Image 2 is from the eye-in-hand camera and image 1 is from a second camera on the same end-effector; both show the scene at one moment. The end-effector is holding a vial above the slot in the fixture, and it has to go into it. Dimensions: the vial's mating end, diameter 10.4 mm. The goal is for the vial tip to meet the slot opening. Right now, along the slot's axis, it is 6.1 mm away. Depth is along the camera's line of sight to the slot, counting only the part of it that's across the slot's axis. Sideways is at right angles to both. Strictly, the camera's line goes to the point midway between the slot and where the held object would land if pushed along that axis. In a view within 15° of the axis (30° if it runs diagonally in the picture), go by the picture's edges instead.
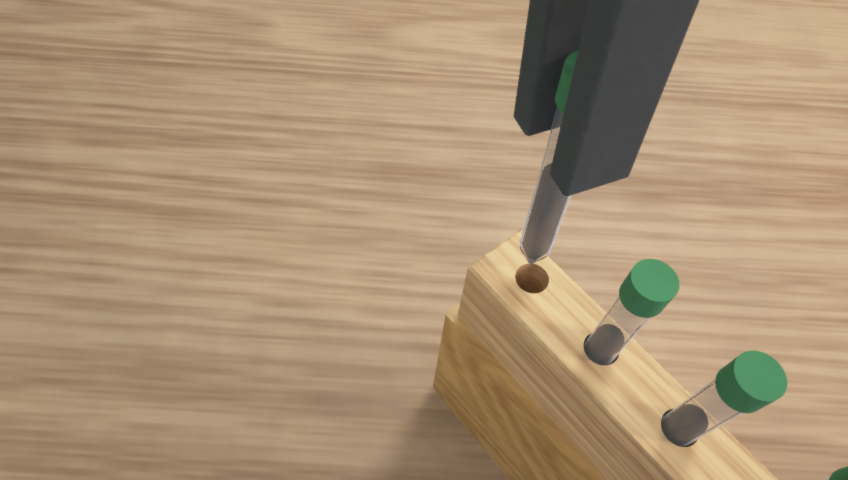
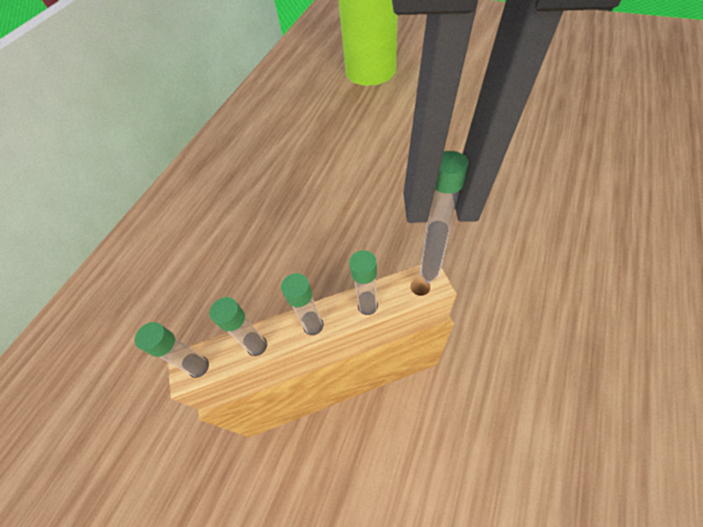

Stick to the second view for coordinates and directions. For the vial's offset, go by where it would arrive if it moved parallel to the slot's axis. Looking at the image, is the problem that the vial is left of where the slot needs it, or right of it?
It's right of it.
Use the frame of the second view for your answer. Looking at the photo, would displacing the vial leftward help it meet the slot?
Yes
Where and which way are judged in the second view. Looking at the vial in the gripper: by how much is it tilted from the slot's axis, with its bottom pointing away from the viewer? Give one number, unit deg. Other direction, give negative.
-2
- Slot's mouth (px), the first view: (532, 278)
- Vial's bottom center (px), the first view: (530, 260)
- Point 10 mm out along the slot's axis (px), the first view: (537, 264)
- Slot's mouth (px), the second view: (420, 286)
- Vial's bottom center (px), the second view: (428, 281)
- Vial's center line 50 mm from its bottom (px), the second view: (439, 224)
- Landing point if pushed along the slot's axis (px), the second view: (427, 286)
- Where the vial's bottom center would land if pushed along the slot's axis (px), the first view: (527, 268)
